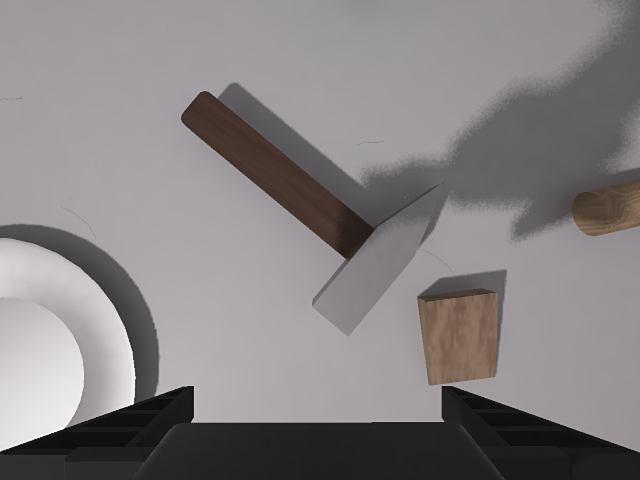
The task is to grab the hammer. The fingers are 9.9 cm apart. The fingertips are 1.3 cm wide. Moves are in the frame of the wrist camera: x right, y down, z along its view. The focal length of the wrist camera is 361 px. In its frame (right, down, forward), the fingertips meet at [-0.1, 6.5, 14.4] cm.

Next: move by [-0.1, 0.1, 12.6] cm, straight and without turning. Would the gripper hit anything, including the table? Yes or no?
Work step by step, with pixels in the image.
Path of the gripper's tip: [317, 401] to [317, 328]
Height above the table: 11.8 cm to -0.8 cm
After 11.9 cm, a finger hits the table at [243, 322].
Answer: Yes

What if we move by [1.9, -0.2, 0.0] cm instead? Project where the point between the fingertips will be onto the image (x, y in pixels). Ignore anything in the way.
[364, 396]

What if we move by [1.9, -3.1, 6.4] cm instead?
[351, 297]

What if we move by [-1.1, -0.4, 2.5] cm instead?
[293, 368]

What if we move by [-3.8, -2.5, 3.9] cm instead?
[243, 318]

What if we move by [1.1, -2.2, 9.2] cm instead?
[335, 304]

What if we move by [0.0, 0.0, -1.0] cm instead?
[317, 414]
